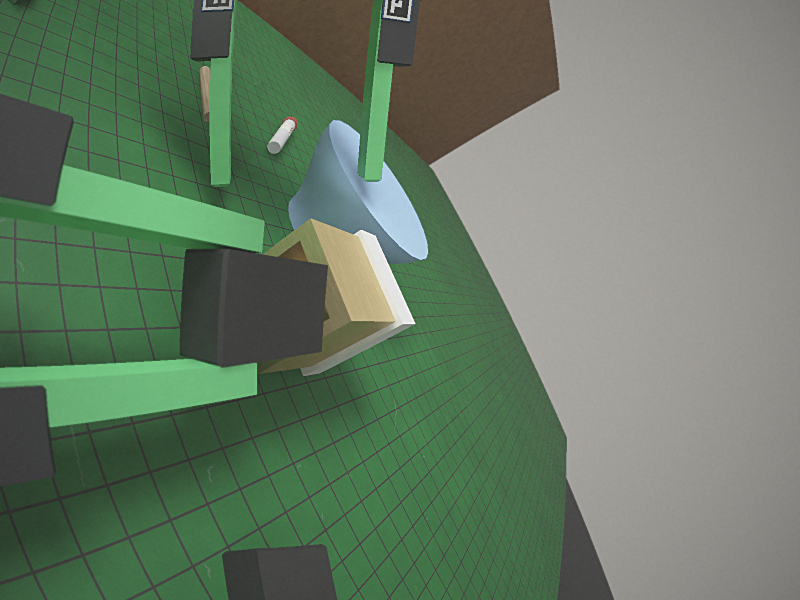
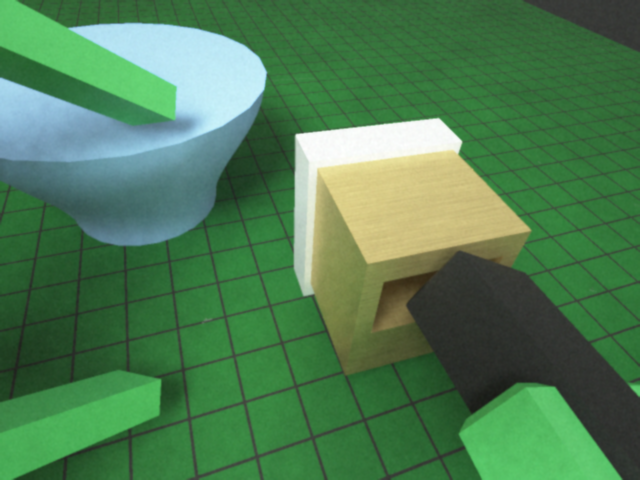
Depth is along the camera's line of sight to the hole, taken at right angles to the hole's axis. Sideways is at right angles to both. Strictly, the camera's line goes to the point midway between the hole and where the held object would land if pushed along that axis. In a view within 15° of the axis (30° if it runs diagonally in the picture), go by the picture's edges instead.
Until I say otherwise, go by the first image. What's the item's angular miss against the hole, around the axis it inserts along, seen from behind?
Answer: 32 degrees clockwise
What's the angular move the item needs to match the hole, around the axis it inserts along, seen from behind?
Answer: 32 degrees counterclockwise
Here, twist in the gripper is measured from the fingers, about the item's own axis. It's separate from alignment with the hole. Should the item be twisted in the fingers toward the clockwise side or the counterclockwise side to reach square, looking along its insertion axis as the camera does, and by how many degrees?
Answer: the counterclockwise side, 3 degrees
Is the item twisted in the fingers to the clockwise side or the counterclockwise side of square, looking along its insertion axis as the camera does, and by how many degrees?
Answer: the clockwise side, 3 degrees
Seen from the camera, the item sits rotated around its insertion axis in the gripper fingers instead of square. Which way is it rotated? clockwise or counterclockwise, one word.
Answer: clockwise
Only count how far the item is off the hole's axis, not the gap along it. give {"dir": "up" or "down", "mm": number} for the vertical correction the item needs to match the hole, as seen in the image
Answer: {"dir": "up", "mm": 6}
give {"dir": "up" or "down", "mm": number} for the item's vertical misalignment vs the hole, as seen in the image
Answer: {"dir": "down", "mm": 6}
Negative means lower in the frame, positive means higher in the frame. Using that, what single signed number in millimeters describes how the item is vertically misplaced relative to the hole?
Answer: -6 mm
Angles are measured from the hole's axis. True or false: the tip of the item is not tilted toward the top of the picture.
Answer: False
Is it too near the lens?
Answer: Yes
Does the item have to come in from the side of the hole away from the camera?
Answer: No
